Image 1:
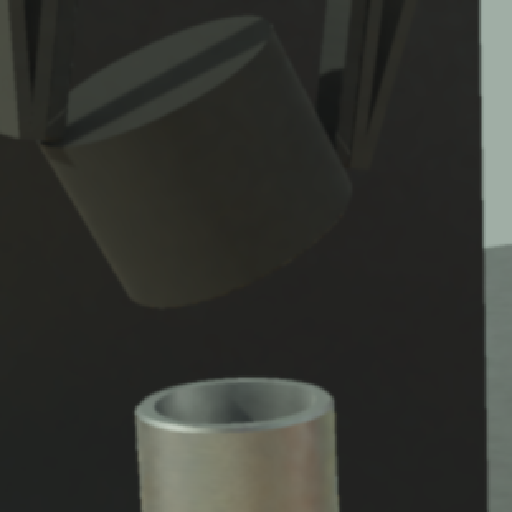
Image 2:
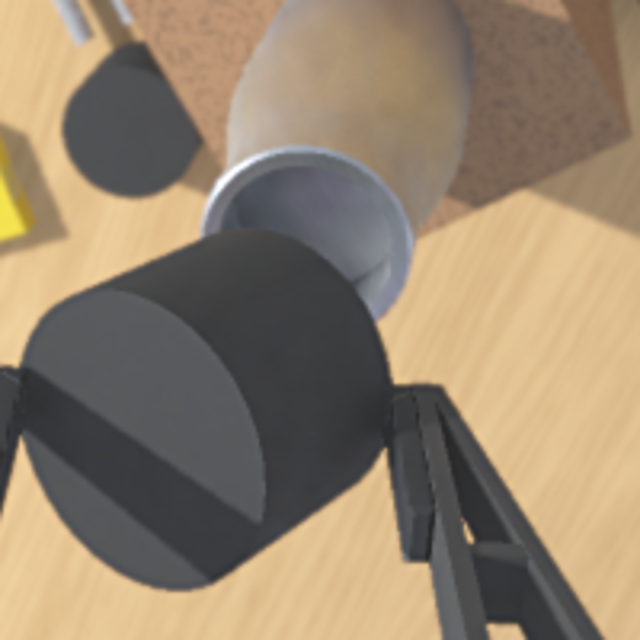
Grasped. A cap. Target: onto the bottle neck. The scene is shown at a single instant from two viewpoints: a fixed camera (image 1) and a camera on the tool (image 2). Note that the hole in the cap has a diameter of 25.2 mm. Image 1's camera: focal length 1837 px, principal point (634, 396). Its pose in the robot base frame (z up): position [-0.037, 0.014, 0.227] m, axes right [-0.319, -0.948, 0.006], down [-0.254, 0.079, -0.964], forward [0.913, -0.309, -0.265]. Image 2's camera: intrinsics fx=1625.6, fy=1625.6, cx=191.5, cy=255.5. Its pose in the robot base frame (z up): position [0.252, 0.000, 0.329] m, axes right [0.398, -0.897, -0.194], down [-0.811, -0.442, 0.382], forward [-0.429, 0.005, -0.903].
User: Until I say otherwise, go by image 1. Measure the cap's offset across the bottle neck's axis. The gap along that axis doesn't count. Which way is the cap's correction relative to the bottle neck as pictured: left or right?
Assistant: Left

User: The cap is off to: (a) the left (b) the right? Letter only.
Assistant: b

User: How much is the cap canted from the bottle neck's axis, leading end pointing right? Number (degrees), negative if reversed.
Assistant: 24

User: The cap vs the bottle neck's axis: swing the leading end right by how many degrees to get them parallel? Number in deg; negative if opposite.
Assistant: -24

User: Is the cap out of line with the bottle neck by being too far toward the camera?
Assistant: Yes

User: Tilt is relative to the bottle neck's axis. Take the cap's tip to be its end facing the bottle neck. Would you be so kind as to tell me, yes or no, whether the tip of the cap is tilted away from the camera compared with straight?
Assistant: Yes

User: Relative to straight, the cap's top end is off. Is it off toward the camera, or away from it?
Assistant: toward
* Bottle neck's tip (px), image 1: (235, 402)
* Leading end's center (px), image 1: (240, 237)
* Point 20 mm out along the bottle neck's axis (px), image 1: (226, 239)
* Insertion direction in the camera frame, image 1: [-0.01, 0.96, 0.27]
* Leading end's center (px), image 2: (270, 366)
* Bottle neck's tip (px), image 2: (304, 249)
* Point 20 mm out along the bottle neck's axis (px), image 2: (277, 326)
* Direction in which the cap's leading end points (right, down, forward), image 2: [0.61, -0.27, 0.74]
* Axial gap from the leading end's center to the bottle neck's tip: 21 mm
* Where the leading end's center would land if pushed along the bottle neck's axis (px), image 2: (298, 282)
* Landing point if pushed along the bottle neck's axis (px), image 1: (249, 409)
